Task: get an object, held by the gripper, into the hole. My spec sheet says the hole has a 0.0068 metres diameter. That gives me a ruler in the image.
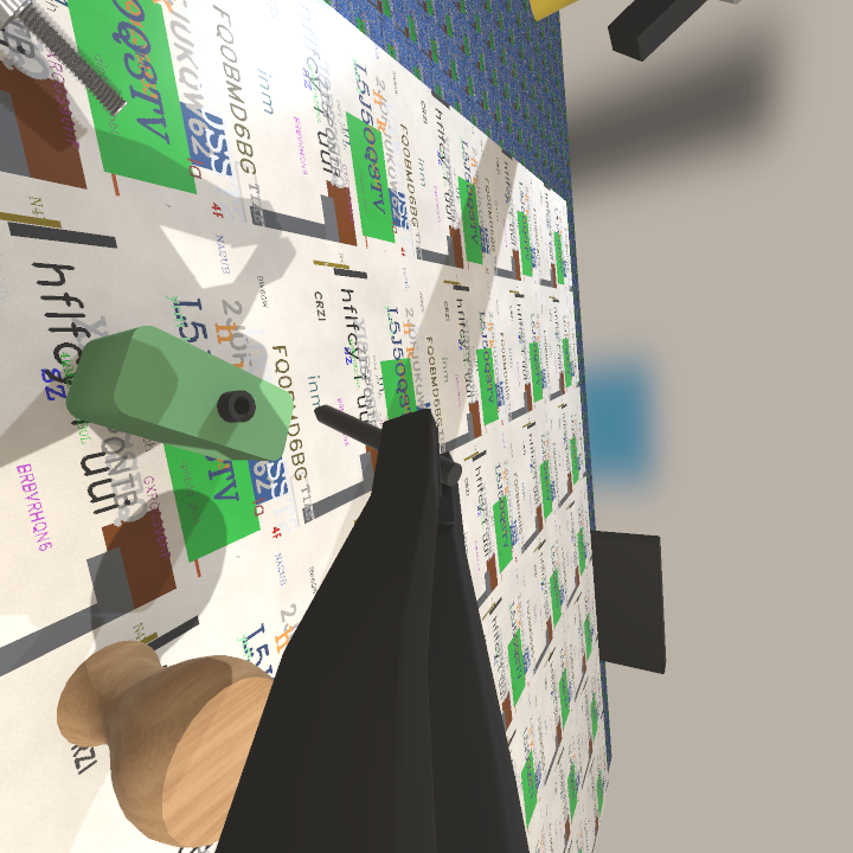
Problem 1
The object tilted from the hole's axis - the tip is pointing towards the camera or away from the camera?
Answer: Away

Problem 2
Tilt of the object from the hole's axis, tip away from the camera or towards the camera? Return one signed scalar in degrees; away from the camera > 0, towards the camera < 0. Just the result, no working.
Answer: 8

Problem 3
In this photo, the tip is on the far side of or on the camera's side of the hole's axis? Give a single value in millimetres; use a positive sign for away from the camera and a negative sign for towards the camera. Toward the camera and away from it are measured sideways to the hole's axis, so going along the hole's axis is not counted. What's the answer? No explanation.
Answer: 0
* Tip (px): (317, 410)
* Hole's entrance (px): (242, 406)
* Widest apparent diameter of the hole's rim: 18 px
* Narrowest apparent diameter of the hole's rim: 15 px
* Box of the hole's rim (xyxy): [234, 397, 250, 415]
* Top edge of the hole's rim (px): (241, 397)
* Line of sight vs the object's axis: 42°
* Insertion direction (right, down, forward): [-0.85, 0.02, 0.53]
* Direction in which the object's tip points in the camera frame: [-0.75, -0.32, 0.58]
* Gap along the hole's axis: 38 mm
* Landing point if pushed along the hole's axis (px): (243, 415)
